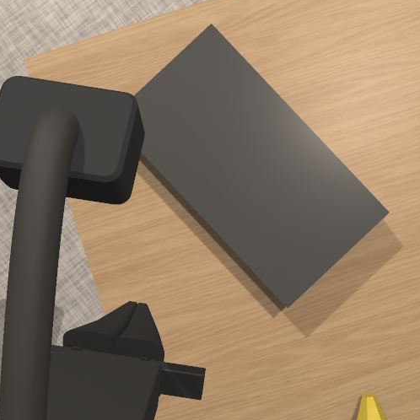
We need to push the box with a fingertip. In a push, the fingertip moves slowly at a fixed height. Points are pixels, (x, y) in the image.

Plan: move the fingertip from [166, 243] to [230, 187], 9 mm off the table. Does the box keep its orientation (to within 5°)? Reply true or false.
true
